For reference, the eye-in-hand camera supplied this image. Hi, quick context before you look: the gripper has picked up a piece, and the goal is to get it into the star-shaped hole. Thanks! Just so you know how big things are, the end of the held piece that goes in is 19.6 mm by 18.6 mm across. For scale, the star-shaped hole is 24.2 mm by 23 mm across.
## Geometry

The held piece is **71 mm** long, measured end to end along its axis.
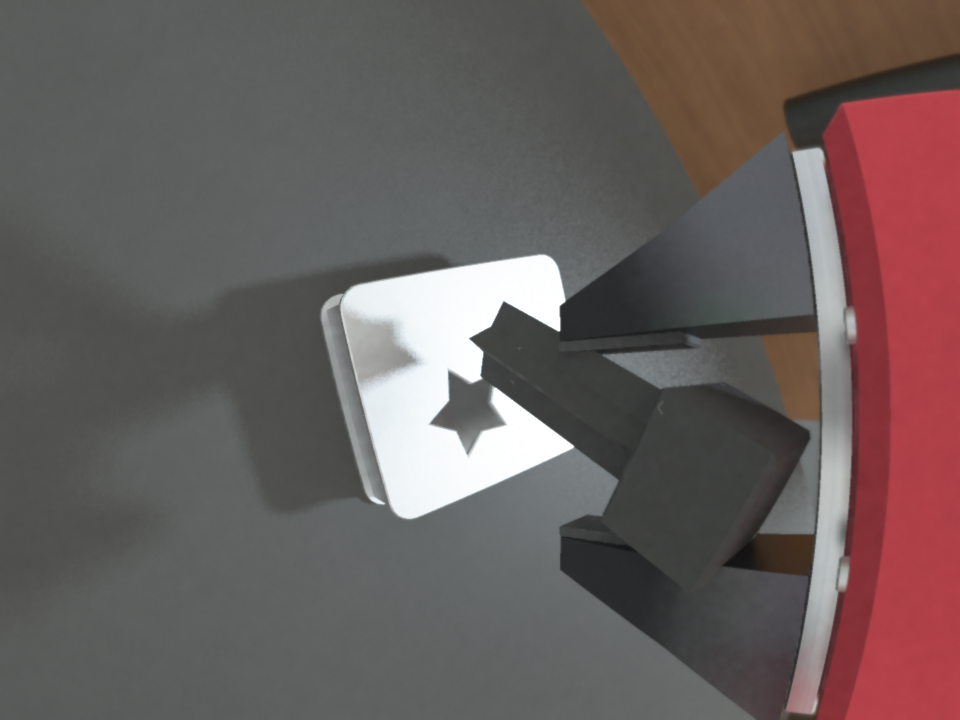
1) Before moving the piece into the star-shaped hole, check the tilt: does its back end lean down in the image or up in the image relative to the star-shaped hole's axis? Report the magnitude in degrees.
26° down

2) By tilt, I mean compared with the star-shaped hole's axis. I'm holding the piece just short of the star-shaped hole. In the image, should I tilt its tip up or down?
Down

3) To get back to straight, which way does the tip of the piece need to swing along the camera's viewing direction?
Away from the camera

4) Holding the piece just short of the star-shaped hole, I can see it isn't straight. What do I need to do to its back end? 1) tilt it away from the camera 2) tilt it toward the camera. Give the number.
2

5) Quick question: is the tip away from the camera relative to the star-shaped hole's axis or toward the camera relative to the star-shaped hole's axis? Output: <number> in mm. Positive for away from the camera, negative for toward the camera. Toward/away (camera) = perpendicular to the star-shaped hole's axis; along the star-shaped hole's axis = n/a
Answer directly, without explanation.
-2.2

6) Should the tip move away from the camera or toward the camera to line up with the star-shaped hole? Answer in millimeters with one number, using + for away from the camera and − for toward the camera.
2.2

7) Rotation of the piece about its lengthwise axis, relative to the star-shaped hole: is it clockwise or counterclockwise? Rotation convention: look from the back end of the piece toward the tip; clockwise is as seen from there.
clockwise

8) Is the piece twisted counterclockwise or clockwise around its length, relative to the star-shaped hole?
clockwise

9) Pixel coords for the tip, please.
[501, 339]

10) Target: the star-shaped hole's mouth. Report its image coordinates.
[470, 409]

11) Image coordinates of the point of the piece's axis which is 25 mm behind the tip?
[575, 387]

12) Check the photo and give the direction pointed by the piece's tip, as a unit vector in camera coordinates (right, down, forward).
[-0.59, -0.43, 0.68]

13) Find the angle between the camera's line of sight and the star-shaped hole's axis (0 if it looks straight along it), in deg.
32

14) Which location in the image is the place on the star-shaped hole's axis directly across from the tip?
[508, 413]

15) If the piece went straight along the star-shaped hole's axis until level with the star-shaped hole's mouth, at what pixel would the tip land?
[463, 343]
